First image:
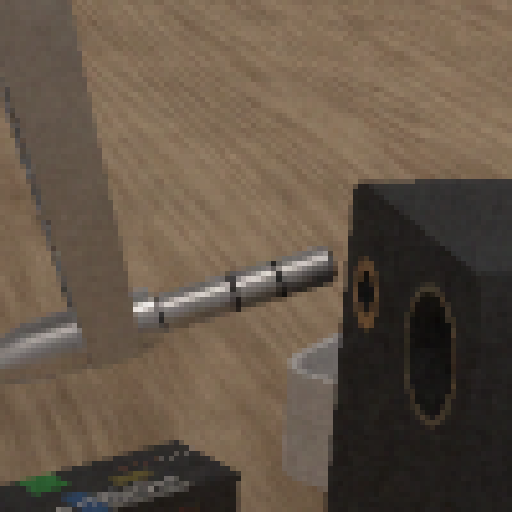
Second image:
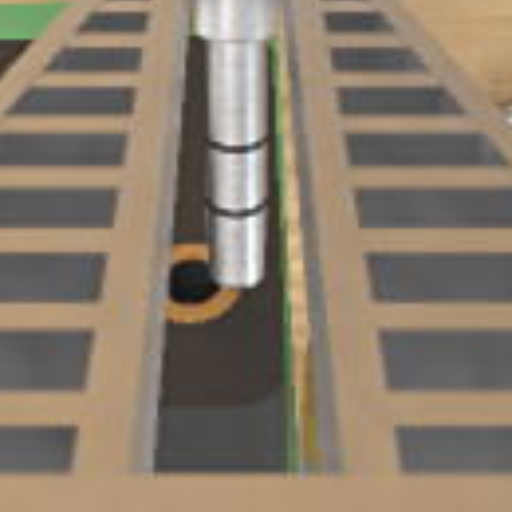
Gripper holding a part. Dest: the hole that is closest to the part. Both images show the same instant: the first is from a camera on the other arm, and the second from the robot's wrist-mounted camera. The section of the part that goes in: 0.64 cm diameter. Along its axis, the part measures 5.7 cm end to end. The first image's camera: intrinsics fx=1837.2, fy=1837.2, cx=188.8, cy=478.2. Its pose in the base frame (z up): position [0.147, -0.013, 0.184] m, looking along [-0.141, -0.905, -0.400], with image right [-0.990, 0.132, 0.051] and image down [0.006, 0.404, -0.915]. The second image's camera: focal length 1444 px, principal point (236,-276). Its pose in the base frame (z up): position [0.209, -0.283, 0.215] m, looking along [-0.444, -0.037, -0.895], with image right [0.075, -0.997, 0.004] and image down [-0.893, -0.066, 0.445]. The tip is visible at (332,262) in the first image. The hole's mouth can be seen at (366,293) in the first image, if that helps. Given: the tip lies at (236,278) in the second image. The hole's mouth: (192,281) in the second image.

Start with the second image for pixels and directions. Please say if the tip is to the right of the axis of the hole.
yes
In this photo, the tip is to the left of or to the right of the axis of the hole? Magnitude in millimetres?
right, 5.0 mm
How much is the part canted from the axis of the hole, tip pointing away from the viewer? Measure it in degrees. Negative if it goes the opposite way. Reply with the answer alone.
-16
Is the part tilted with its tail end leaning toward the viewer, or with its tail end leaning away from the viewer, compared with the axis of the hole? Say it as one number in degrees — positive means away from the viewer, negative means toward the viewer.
16
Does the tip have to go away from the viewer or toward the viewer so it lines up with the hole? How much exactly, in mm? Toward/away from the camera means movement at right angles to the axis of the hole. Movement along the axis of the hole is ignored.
away, 3.8 mm
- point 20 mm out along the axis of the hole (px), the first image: (245,296)
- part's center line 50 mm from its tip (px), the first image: (35,351)
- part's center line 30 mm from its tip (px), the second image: (236,23)
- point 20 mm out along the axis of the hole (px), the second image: (184,149)
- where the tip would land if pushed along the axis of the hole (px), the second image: (237,305)
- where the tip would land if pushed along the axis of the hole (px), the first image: (357,262)
